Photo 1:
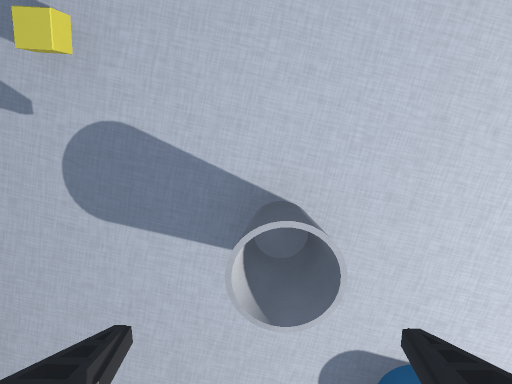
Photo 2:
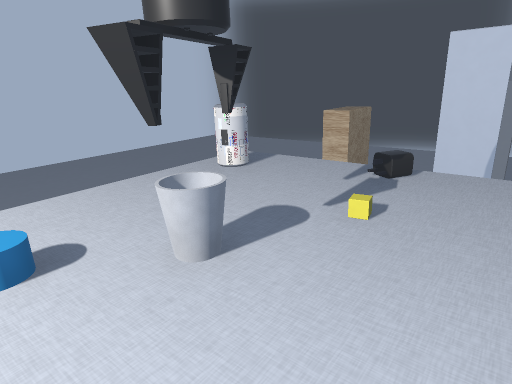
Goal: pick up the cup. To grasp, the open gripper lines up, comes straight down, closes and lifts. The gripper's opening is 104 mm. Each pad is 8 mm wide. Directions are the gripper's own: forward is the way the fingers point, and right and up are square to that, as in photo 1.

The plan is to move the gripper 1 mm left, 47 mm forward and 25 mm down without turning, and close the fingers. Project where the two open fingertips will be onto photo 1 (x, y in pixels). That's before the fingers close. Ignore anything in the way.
[165, 320] and [362, 323]

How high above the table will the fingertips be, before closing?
81 mm

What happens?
The fingers miss it, and close on air.

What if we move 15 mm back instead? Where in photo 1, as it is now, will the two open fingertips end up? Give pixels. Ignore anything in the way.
[117, 359] and [416, 363]

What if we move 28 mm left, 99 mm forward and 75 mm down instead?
[151, 339] and [300, 341]

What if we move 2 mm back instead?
[130, 336] and [402, 340]

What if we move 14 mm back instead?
[118, 358] and [415, 362]

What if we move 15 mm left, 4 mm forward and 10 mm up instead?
[95, 306] and [360, 309]
